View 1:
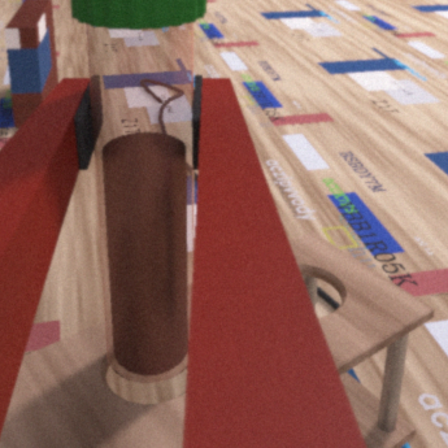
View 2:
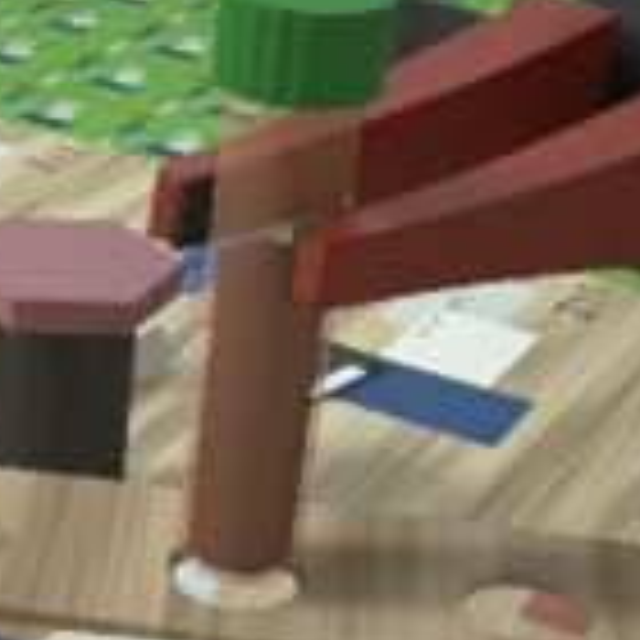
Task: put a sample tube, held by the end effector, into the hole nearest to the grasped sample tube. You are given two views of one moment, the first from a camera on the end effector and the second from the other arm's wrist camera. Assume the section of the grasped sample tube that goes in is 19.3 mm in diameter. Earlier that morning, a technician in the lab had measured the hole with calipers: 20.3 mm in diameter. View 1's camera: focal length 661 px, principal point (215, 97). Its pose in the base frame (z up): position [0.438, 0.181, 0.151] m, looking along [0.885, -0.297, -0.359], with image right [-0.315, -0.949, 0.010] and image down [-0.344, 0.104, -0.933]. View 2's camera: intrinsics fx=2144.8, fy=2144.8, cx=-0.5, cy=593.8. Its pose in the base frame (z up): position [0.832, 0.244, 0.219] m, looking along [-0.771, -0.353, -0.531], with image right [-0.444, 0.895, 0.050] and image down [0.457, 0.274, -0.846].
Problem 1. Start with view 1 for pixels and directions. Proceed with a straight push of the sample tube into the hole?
Yes. It's lined up and straight, so guide it straight in.
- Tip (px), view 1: (151, 353)
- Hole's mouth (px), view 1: (151, 364)
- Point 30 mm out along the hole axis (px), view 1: (147, 249)
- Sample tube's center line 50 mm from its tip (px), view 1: (144, 148)
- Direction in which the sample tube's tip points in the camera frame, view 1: [-0.01, 0.93, 0.36]
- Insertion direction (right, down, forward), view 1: [-0.01, 0.93, 0.36]
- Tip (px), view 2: (237, 555)
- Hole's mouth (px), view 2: (236, 569)
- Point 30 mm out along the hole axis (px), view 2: (258, 400)
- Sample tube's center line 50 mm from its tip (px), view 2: (274, 262)
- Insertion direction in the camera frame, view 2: [-0.05, 0.85, 0.53]
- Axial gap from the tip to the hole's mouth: 2.8 mm
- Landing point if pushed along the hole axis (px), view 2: (235, 570)
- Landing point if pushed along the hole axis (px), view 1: (151, 363)
